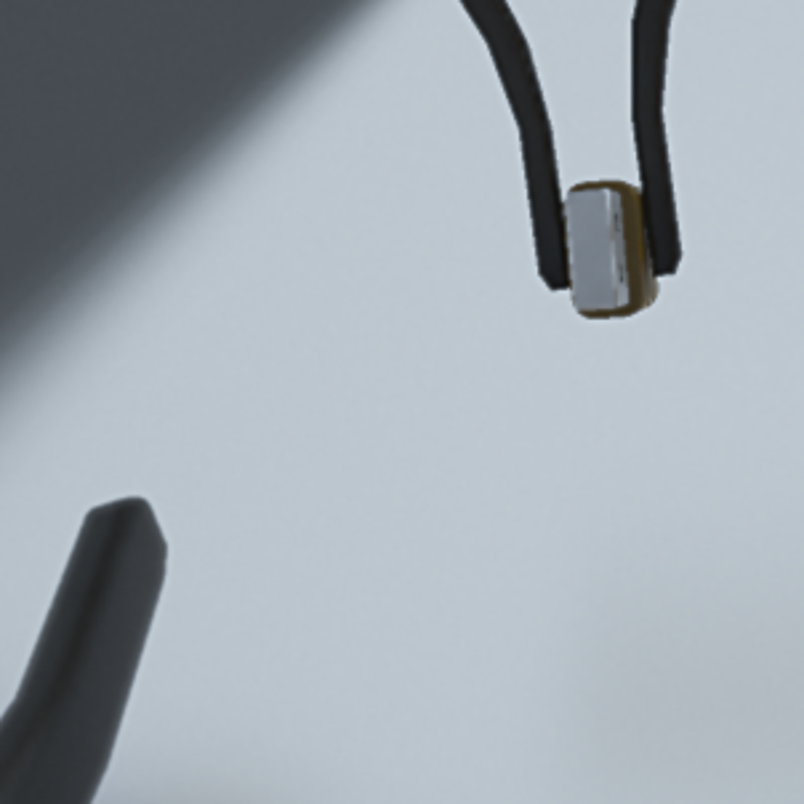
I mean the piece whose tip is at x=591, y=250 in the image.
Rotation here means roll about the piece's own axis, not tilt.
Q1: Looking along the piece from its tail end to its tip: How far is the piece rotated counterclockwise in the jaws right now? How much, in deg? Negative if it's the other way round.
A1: 3.1
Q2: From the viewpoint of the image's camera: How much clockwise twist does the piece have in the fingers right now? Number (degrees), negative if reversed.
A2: 3.1
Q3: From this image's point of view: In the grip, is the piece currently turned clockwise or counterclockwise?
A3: Clockwise
